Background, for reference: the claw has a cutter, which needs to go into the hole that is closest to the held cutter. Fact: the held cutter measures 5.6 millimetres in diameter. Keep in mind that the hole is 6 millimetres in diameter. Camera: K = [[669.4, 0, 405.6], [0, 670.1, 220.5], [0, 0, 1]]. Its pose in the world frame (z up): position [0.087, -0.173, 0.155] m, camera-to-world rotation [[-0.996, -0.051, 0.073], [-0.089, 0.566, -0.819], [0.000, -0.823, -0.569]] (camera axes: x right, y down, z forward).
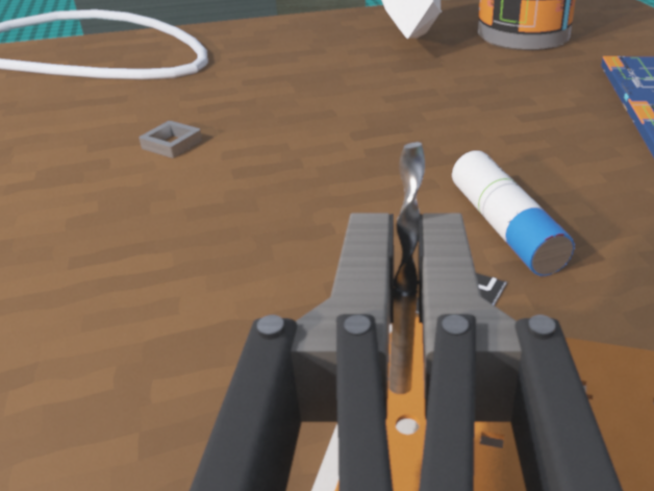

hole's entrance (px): [407, 424]
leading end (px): [400, 389]
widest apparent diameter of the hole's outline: 24 px
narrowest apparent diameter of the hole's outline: 20 px
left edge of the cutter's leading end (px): [391, 388]
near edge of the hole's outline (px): [407, 434]
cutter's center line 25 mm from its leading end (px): [404, 298]
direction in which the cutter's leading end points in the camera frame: [-0.05, 0.93, 0.36]
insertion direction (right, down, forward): [0.00, 0.82, 0.57]
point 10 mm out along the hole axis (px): [407, 396]
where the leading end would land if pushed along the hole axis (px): [400, 412]
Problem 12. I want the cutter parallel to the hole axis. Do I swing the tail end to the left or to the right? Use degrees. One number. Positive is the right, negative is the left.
-3
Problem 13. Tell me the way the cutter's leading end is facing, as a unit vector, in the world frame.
[0.03, 0.23, -0.97]
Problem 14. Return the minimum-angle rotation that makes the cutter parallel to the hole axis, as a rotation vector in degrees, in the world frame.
[-13, 2, 0]
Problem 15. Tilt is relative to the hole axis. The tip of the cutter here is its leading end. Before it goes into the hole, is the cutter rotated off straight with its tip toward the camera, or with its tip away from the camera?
It's rotated with its tip toward the camera.
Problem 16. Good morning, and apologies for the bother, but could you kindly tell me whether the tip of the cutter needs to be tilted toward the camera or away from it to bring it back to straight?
Away
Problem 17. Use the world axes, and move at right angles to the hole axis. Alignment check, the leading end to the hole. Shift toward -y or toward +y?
+y
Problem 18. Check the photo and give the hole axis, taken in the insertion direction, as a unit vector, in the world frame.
[0.00, 0.00, -1.00]
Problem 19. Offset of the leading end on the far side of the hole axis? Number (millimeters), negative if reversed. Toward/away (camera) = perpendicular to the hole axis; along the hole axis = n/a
3.5
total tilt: 14 deg
